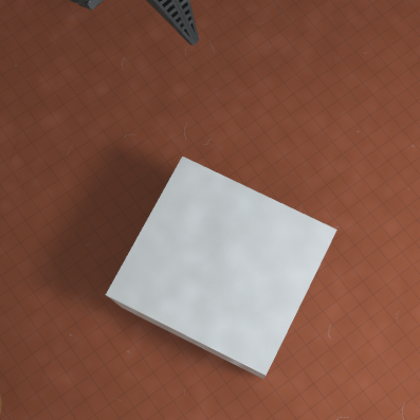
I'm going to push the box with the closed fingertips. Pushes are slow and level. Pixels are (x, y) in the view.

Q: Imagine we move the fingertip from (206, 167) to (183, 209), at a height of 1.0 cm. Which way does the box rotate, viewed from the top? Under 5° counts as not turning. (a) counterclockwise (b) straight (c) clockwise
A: a

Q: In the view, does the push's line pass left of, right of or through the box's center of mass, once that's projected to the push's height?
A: Left of it
